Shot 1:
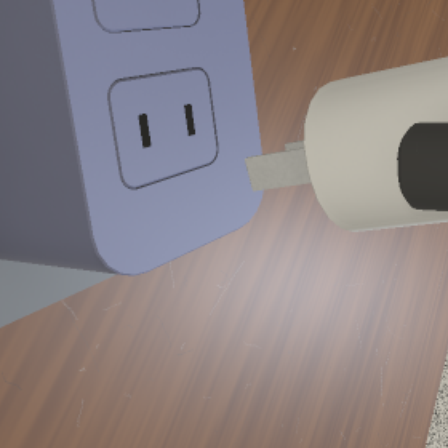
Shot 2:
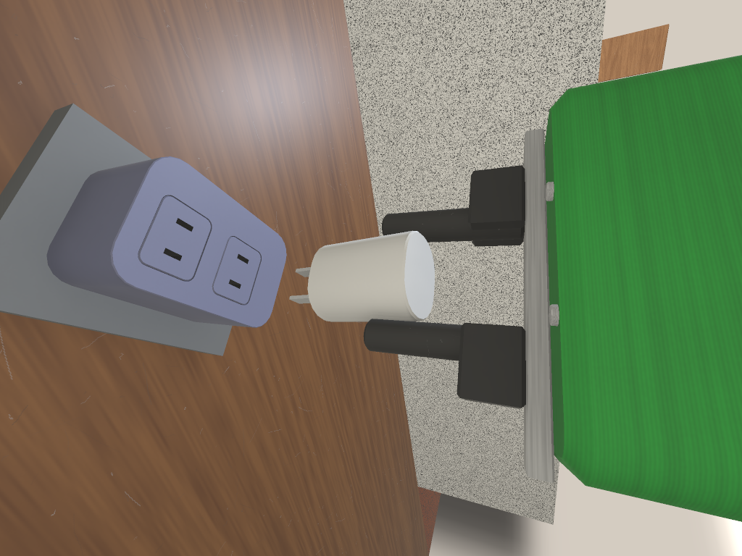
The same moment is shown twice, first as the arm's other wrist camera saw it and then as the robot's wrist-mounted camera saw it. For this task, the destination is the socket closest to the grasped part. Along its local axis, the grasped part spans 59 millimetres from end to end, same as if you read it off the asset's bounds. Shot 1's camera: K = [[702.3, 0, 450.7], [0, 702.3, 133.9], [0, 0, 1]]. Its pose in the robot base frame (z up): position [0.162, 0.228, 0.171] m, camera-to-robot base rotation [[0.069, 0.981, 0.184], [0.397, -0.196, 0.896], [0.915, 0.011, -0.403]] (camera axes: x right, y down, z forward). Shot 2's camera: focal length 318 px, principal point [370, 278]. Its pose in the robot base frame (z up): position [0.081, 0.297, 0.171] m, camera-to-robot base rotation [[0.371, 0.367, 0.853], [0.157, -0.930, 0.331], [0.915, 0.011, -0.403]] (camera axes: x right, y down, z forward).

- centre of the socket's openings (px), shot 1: [168, 125]
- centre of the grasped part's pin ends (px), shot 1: [270, 166]
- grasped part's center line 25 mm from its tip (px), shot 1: [381, 148]
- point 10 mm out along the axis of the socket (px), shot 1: [204, 125]
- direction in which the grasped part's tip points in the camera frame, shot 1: [-0.91, 0.15, 0.39]
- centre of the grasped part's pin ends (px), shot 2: [297, 286]
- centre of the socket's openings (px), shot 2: [239, 271]
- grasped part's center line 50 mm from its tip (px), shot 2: [397, 277]
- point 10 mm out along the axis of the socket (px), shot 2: [255, 271]
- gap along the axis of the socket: 29.1 mm
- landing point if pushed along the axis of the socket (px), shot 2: [247, 285]
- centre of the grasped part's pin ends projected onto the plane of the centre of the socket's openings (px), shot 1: [158, 162]
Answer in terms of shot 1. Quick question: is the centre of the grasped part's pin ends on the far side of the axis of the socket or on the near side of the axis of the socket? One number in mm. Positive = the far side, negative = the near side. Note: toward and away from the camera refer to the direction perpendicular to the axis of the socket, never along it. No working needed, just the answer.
-2.4
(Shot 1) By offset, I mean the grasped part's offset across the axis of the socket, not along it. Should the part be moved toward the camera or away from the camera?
away from the camera
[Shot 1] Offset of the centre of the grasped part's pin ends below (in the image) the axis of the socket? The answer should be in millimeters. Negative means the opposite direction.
7.9
